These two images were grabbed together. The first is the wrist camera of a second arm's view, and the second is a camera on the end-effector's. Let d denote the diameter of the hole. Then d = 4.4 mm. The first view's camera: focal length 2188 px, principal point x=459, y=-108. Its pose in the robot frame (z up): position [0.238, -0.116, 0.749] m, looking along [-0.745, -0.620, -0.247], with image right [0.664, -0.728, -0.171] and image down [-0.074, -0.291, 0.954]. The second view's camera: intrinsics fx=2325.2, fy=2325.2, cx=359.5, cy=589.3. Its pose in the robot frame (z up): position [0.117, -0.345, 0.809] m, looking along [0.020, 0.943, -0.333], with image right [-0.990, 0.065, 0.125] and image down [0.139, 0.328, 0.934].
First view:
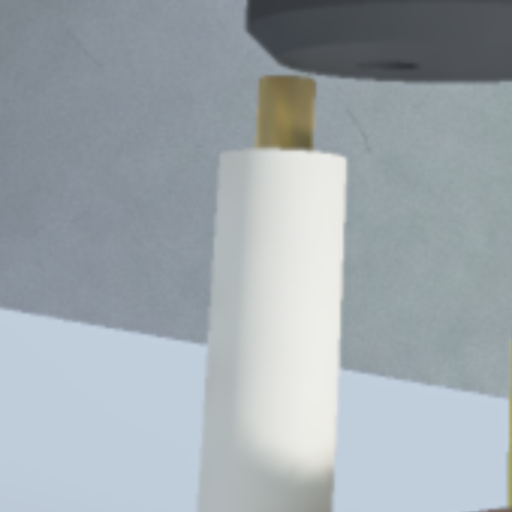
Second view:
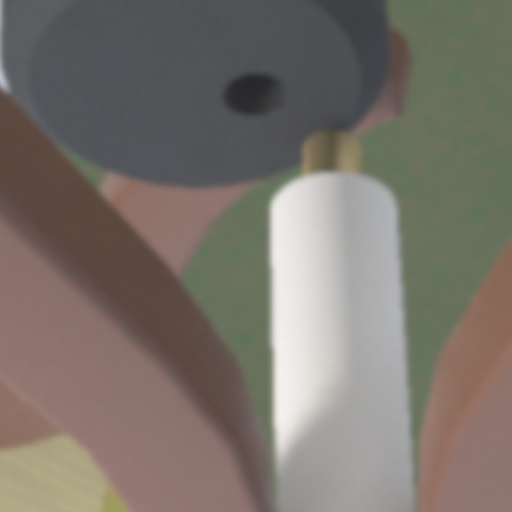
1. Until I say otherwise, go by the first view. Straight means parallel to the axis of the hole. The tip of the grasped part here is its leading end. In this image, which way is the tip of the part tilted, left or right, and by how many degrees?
Right, 2 degrees
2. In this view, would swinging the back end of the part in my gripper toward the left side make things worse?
Yes
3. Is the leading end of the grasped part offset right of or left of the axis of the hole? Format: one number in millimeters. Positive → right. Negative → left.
-6.7
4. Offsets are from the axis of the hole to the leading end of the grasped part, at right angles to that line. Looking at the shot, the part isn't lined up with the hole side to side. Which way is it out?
Left
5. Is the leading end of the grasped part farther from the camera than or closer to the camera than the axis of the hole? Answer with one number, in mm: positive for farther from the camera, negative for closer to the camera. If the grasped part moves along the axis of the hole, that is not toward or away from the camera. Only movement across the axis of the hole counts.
0.6
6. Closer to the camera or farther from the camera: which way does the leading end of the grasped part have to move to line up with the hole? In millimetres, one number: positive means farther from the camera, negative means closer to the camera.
-0.6
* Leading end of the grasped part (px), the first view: x=287, y=79
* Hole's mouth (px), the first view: x=386, y=66
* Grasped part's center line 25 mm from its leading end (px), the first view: x=267, y=458
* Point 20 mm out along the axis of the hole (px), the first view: x=382, y=366
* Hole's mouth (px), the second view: x=256, y=95
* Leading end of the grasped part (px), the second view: x=331, y=146
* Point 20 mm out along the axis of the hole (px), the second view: x=261, y=339
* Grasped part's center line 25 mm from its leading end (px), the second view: x=344, y=460
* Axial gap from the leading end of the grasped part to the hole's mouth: 0.9 mm
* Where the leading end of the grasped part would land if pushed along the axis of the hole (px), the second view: x=330, y=136
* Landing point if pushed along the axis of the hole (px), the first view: x=287, y=65
